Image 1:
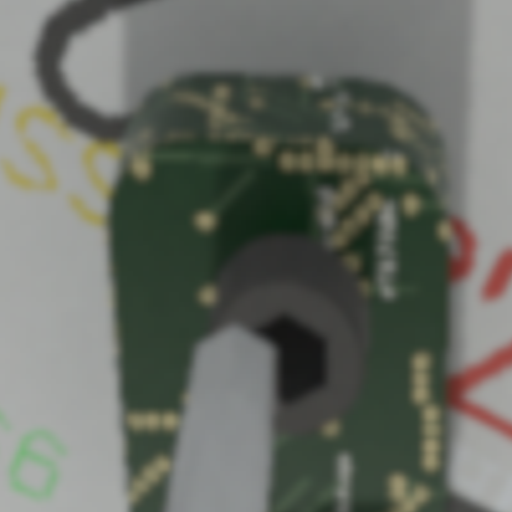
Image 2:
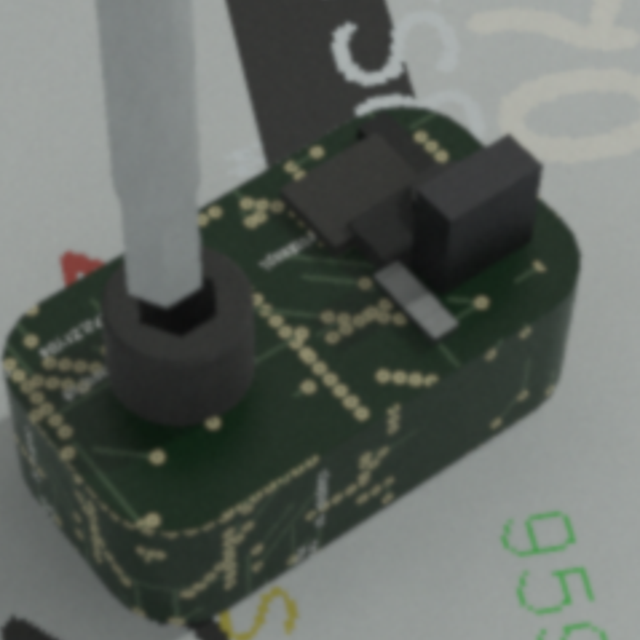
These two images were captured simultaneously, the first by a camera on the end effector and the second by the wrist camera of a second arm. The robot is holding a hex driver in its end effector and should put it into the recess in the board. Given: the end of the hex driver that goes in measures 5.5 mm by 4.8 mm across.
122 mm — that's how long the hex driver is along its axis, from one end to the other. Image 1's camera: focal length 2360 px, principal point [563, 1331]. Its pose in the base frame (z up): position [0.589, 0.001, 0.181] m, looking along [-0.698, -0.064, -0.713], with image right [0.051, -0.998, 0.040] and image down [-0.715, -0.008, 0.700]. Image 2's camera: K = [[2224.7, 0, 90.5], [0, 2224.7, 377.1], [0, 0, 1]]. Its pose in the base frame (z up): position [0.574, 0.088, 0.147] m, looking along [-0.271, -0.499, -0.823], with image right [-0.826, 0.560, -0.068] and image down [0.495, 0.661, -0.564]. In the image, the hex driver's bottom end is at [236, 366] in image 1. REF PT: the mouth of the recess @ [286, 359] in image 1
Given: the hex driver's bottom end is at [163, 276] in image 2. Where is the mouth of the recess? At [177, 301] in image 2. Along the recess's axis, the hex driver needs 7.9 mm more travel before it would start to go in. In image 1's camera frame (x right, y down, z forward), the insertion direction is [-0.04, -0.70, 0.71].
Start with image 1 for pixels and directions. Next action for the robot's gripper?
Shift the hex driver 3.1 mm right and 2.2 mm away from the camera. Then guide it straight in.
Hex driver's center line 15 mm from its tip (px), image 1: [222, 470]
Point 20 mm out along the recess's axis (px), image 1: [271, 493]
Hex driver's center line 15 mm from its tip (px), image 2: [152, 127]
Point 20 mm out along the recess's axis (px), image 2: [165, 111]
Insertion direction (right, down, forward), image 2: [0.07, 0.56, 0.82]
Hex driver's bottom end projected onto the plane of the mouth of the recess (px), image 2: [167, 345]
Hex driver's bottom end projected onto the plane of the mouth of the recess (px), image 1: [243, 317]
